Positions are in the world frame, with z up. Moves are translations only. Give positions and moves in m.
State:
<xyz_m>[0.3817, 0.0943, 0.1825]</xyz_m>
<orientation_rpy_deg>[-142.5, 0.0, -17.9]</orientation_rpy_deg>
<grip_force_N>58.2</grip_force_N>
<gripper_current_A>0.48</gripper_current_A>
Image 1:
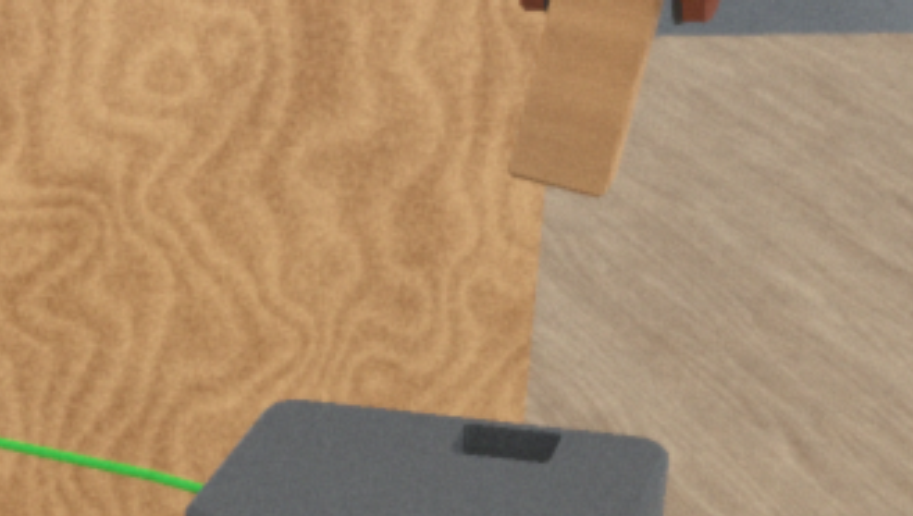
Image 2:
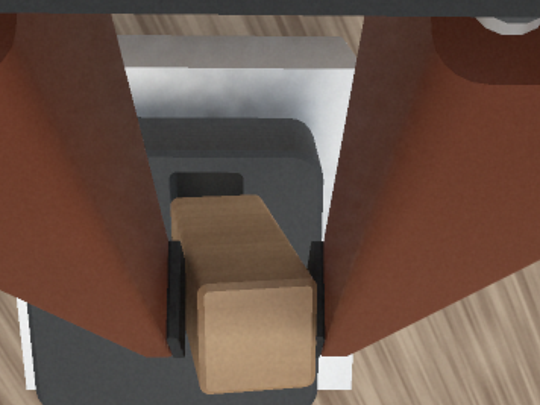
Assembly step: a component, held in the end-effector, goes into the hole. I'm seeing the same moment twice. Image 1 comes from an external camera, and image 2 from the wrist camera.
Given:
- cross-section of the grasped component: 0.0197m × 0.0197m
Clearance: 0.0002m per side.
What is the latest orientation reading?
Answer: [-142.5, 0.0, -17.9]
